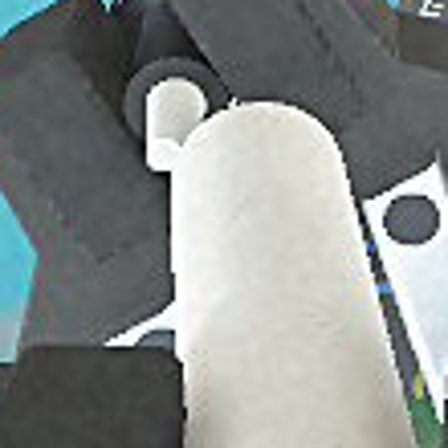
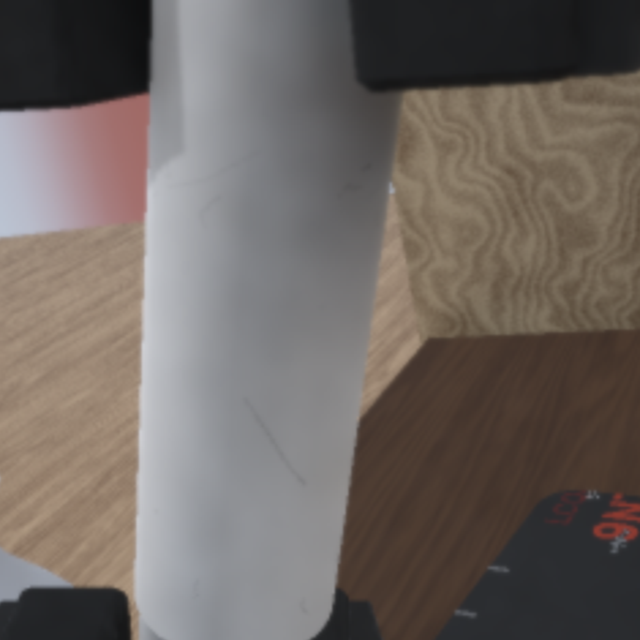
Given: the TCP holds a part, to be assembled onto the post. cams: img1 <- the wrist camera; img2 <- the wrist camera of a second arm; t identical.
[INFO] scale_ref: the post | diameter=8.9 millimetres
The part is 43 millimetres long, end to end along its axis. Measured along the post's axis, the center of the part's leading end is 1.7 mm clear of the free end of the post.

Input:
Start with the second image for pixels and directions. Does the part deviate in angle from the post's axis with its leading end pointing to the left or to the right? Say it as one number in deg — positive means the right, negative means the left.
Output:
-5
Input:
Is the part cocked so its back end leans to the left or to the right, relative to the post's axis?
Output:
right
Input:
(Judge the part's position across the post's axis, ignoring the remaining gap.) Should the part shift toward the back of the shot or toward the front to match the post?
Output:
Toward the back
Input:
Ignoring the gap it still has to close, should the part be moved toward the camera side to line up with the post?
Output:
No
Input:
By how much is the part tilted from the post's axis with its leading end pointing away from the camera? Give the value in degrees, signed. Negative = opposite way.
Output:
4
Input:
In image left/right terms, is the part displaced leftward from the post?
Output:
No
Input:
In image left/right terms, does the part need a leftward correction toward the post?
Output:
Yes
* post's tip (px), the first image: [164, 154]
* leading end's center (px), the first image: [258, 178]
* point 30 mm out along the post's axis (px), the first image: [102, 407]
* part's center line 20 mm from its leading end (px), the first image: [280, 331]
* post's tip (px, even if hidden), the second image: [161, 575]
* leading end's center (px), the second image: [234, 594]
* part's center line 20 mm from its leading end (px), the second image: [259, 297]
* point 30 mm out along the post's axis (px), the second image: [129, 119]
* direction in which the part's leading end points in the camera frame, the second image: [-0.10, 0.89, 0.44]
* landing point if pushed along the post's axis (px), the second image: [235, 616]
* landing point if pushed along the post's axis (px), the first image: [259, 167]
